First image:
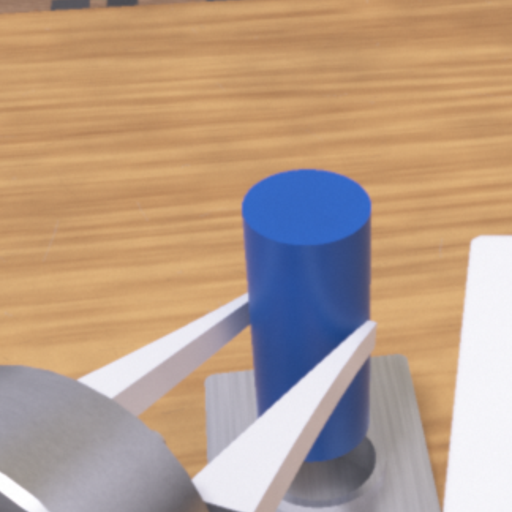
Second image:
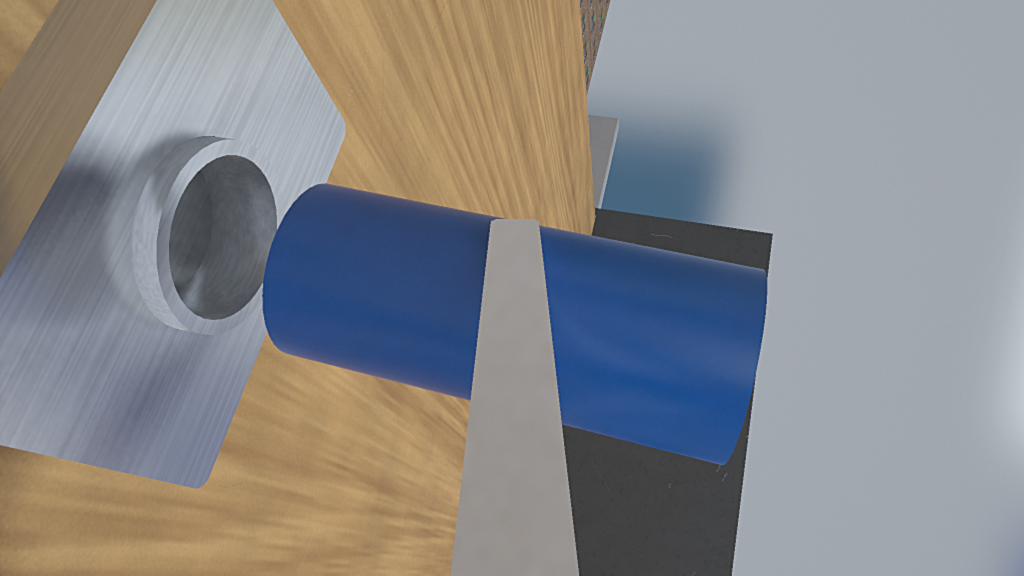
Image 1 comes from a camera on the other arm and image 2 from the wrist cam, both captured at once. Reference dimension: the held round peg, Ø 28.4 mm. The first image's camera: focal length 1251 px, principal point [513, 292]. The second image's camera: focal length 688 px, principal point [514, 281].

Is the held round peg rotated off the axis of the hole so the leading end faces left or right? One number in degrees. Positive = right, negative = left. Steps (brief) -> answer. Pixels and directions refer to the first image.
Leading end at [314, 420]
50 mm back along its center line: [309, 269]
If it were straight, that would be at [301, 265]
The difference has a component of 7.7 px right
At about 4.39 px/mm, that's 7.7 / 4.39 = 1.8 mm
Its tail end leans asin(1.8 / 50) = 2° that way, so its leading end points left
Answer: -2

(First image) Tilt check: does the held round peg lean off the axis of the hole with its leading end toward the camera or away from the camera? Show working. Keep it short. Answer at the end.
If it were straight, the held round peg would be seen about 46° from end-on
It's seen about 44° from end-on
Its tail end leans 46 - 44 = 2° toward the camera, so its leading end points away from the camera
Answer: Away

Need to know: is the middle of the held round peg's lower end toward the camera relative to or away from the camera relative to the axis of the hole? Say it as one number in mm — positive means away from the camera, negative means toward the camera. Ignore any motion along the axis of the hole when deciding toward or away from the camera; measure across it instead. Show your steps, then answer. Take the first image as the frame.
The first image: leading end at [314, 420], hole at [322, 459]
The second image: leading end at [313, 269], hole at [229, 238]
Let g be the gap along the axis, d the offset away from the first image's camera, and s the offset to the right in the first image
s ≈ -1.4 mm
In the first image it looks 10.2 mm out along the axis: 0.69 g + 0.72 d = 10.2
In the second image it looks 2.6 mm across the axis (down is positive): -0.92 d + 0.39 s = 2.6
Solving: g = 18.4 mm, d = -3.4 mm
Answer: -3.4
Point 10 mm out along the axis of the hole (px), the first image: [320, 433]
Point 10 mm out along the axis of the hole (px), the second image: [280, 247]
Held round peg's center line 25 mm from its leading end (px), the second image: [458, 302]
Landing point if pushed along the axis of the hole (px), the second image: [216, 251]
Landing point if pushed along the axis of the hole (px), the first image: [318, 469]

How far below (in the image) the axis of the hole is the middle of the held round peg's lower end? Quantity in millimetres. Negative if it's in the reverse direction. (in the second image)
2.6

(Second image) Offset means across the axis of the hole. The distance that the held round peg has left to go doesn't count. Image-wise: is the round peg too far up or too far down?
Too far down
